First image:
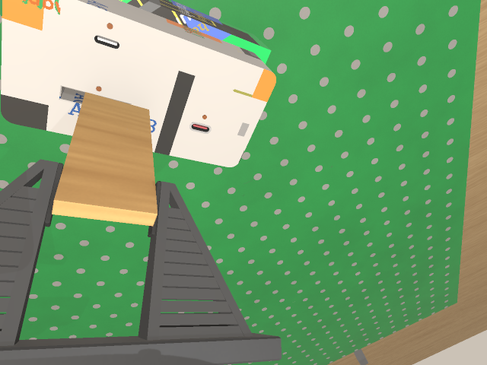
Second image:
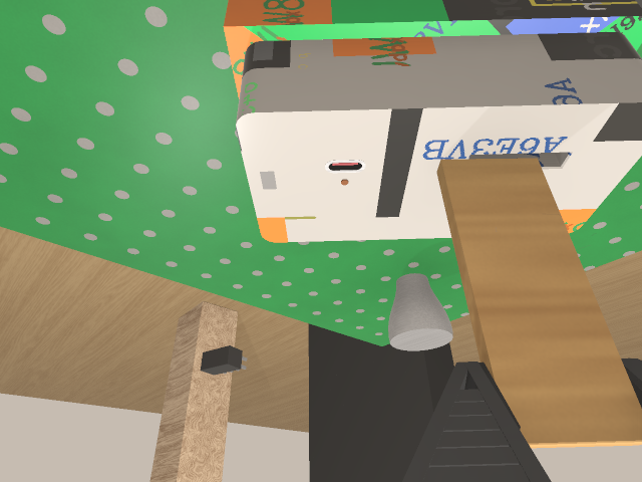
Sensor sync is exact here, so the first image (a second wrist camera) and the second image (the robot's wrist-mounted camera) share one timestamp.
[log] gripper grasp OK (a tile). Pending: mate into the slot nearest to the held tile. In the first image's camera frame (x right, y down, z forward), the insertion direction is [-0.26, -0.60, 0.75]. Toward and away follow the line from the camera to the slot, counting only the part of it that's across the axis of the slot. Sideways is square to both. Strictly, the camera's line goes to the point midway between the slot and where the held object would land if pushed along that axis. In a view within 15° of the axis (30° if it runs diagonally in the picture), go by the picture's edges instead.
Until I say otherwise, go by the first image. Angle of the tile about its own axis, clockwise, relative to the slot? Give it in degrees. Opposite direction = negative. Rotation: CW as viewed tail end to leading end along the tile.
1
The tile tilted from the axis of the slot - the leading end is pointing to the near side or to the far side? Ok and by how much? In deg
0°
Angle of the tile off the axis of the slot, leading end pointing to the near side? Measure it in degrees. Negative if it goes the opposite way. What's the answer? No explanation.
0
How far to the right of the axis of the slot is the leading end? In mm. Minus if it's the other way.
7.8
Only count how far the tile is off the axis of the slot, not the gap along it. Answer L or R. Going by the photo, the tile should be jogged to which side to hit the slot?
L
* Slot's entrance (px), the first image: (96, 101)
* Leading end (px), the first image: (117, 106)
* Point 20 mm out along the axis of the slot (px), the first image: (91, 125)
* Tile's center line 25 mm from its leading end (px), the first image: (114, 136)
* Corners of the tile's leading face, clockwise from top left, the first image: (85, 91), (149, 109), (146, 118), (83, 102)
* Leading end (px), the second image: (486, 164)
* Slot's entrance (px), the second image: (517, 161)
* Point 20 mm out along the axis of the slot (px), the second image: (540, 225)
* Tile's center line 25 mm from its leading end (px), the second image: (512, 246)
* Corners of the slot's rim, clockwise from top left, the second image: (470, 155), (570, 153), (561, 167), (465, 170)
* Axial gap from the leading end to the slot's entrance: 0.2 mm
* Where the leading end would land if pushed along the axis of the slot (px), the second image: (485, 164)
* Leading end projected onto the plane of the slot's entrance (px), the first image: (117, 105)
